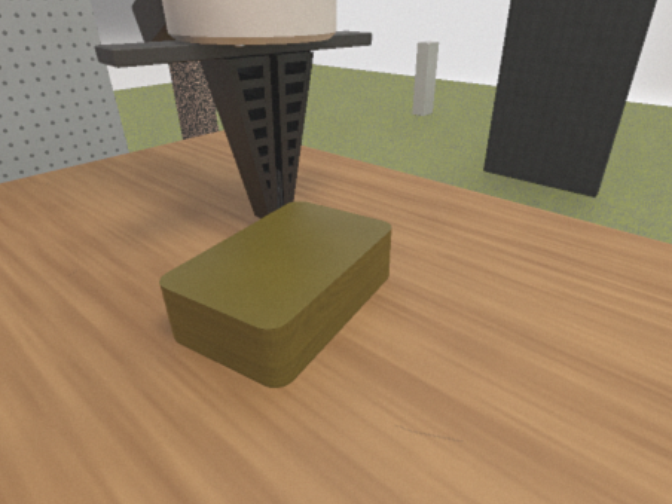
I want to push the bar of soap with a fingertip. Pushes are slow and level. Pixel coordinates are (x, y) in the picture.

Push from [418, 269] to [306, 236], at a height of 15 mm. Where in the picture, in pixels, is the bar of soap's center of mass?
[290, 276]

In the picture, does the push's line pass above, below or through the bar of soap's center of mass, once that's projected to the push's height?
Above it

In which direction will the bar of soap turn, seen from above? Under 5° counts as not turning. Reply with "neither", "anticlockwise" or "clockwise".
anticlockwise
